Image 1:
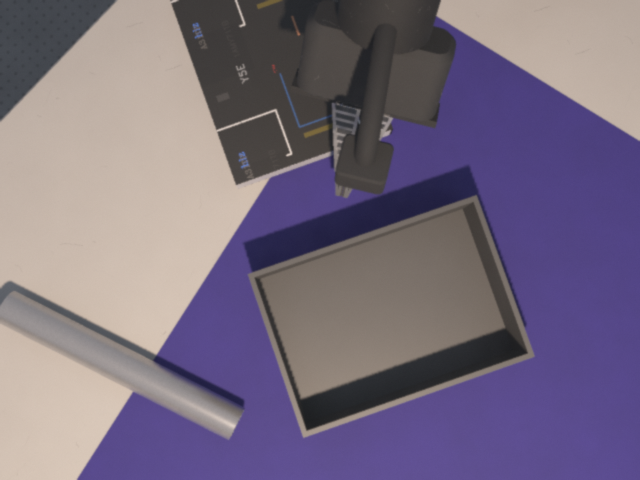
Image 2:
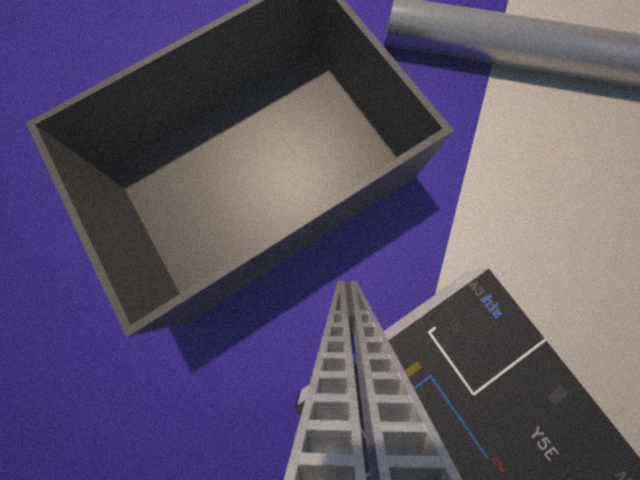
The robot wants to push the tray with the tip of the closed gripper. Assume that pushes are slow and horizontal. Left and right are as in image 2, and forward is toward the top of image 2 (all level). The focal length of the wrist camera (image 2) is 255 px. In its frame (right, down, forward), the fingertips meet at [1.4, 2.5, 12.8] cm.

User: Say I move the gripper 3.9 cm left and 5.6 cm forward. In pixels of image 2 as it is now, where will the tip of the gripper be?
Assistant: [273, 185]

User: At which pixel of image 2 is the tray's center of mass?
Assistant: [253, 160]

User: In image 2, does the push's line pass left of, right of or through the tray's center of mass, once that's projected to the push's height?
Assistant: Through it

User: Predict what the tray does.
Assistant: It slides along with almost no turn.
